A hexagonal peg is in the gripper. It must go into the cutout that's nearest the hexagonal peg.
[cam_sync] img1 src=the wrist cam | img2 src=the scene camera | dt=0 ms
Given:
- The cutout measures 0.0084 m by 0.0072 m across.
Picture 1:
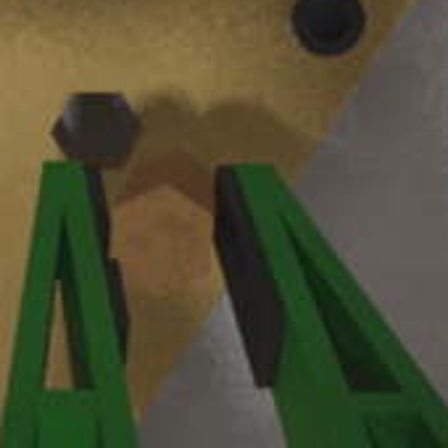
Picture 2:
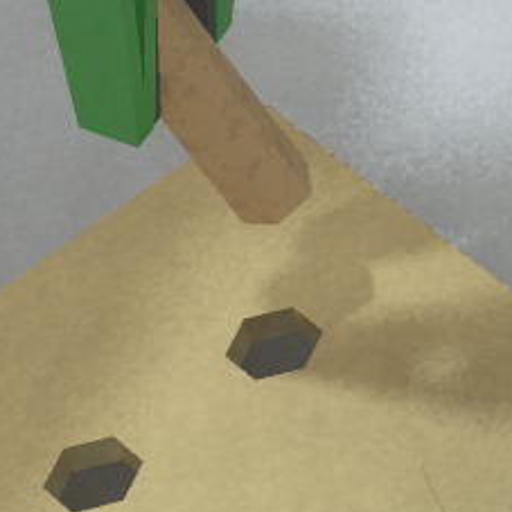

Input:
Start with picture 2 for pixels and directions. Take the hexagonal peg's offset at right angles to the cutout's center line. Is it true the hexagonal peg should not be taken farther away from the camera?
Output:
Yes
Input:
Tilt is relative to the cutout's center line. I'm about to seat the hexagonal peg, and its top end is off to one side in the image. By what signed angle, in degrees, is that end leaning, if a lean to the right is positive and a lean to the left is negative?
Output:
-16°
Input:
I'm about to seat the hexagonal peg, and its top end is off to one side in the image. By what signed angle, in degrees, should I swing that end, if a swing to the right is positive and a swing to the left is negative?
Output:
16°
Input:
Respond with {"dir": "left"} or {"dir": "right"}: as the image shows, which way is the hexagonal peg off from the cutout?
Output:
{"dir": "right"}
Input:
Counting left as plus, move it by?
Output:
4 mm
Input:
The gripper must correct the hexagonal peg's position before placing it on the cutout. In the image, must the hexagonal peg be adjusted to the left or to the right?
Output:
To the left
